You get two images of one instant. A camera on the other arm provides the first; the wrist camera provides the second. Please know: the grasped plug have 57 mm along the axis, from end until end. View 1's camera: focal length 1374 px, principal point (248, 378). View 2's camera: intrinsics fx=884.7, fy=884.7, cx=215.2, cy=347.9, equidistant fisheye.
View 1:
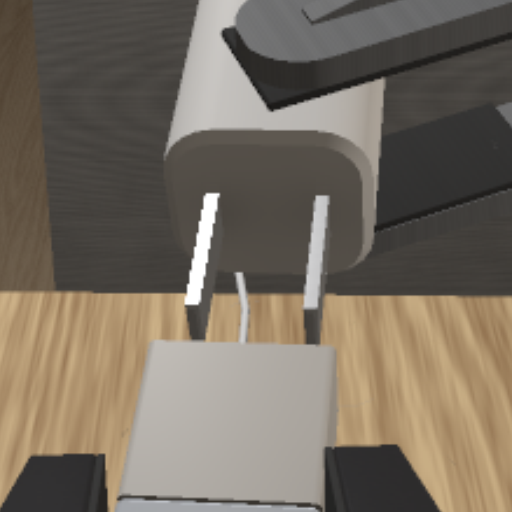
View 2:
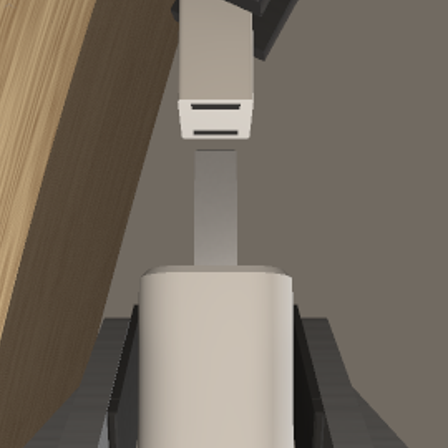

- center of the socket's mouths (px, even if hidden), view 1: (245, 378)
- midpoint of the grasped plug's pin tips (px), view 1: (252, 329)
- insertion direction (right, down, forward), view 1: [-0.11, 0.76, -0.64]
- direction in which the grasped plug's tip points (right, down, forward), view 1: [-0.11, 0.76, -0.64]
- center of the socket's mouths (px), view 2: (215, 120)
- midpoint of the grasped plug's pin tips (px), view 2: (215, 162)
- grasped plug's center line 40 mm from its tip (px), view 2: (215, 417)
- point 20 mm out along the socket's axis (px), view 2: (215, 242)
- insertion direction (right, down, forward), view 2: [0.00, -1.00, 0.08]
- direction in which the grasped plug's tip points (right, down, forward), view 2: [0.00, -1.00, 0.08]
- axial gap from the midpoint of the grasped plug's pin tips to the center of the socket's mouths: 7 mm
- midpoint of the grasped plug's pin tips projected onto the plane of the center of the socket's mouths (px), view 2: (215, 120)
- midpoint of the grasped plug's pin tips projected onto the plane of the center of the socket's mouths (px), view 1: (245, 378)

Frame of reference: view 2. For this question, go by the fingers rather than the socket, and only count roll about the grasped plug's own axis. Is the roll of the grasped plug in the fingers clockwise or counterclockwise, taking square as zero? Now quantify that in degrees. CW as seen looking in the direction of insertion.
0 deg

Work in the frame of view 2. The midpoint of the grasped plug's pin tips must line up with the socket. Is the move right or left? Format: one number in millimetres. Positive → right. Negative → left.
0

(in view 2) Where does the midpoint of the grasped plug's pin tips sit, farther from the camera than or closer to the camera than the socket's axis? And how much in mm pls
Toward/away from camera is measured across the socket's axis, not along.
0 mm

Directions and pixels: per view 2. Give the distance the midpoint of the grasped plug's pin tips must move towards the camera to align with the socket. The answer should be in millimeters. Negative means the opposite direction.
0
